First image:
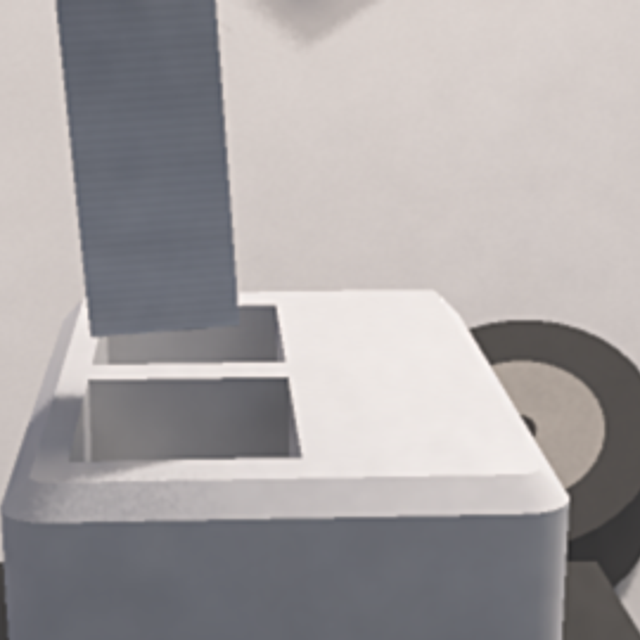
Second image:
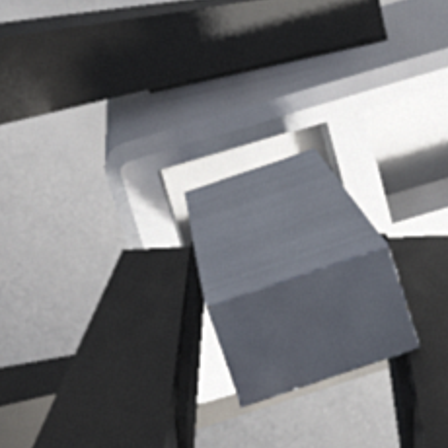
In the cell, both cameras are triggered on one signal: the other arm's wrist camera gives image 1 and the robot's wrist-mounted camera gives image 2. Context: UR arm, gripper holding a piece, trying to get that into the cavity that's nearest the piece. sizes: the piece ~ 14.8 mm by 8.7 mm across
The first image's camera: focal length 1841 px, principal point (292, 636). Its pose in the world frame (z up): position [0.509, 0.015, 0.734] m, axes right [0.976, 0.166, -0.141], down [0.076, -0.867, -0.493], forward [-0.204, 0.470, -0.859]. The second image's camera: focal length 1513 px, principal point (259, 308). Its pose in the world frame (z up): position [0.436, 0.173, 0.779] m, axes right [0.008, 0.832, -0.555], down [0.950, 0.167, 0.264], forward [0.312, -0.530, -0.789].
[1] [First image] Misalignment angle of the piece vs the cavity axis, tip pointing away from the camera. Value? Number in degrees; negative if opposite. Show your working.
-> Tip at (163, 307)
10 mm back along its center line: (148, 141)
If it were straight, that would be at (157, 141)
The difference has a component of 0.2 px away from the camera
At about 2.06 px/mm, that's 0.2 / 2.06 = 0.1 mm
Its rear end leans asin(0.1 / 10) = 1° that way, so its tip points towards the camera
=> -1

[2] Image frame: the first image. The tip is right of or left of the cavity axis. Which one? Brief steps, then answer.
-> Tip at (163, 307), cavity at (187, 415)
Gap along the axis ≈ 6.9 mm
Pushed straight in, it lands at (166, 416)
Its miss has a component of 20.4 px left
Scale that way ≈ 15.87 px/mm
Offset = 20.4 / 15.87 = 1.3 mm
=> Left

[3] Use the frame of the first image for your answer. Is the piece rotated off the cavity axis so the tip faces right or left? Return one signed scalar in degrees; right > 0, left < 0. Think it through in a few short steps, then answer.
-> Tip at (163, 307)
10 mm back along its center line: (148, 141)
If it were straight, that would be at (157, 141)
The difference has a component of 9.4 px left
At about 16.79 px/mm, that's 9.4 / 16.79 = 0.6 mm
Its rear end leans asin(0.6 / 10) = 3° that way, so its tip points right
=> 3

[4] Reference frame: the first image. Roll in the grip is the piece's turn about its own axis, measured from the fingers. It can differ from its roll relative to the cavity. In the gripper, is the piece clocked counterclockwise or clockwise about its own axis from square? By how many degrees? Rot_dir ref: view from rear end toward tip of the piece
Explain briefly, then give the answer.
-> Across its tip, its midline runs from (92, 313) to (233, 302)
Square in the fingers, that would run from (95, 309) to (232, 306)
So it's rolled about 15° counterclockwise
=> Counterclockwise, 15°

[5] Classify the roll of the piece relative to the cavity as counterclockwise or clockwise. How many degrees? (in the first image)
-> Counterclockwise, 2°
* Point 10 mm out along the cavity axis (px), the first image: (182, 256)
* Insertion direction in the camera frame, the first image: [0.01, 0.93, 0.37]
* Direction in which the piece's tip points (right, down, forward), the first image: [0.06, 0.93, 0.37]
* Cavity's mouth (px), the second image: (258, 203)
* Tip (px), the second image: (261, 207)
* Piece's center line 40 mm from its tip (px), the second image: (302, 300)
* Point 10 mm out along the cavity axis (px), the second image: (267, 226)
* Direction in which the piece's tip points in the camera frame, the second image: [-0.08, -0.26, 0.96]
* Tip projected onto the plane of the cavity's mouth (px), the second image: (255, 192)
